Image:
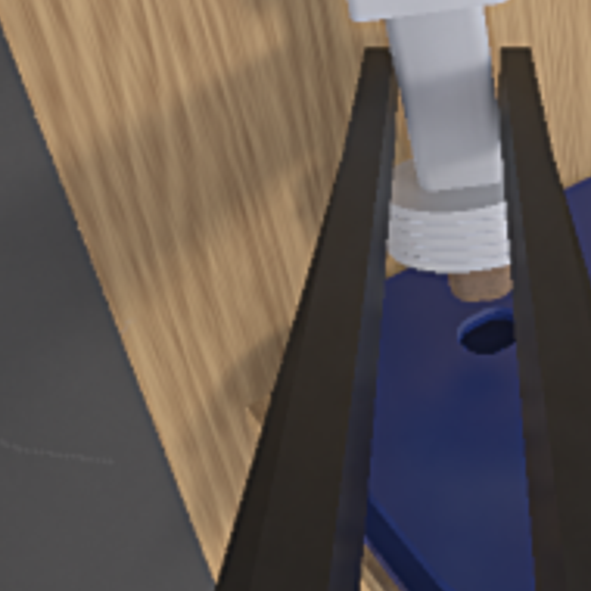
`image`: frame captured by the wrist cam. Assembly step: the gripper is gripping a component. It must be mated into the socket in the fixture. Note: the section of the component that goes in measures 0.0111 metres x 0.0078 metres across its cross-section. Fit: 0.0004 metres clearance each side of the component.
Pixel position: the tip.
(482, 283)
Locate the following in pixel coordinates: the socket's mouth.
(492, 330)
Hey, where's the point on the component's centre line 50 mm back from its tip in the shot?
(437, 36)
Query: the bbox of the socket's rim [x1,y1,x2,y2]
[460, 308, 523, 352]
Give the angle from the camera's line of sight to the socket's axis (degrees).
48°
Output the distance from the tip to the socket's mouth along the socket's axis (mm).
10.6 mm
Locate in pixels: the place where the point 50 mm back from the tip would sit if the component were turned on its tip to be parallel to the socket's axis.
(480, 15)
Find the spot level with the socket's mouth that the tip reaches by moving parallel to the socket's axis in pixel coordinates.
(483, 332)
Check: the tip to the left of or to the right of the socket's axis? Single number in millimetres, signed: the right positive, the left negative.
-1.6
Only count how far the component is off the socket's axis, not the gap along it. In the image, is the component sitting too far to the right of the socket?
No
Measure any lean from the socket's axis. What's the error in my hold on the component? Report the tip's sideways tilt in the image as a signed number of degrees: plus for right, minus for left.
7°
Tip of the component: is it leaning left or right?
Right.
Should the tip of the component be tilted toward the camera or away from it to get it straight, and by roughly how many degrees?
Toward the camera, 7°
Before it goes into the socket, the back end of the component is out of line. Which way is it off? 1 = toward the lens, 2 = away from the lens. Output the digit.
1
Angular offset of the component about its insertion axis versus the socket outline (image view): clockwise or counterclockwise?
clockwise
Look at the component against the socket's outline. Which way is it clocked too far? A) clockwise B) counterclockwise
A
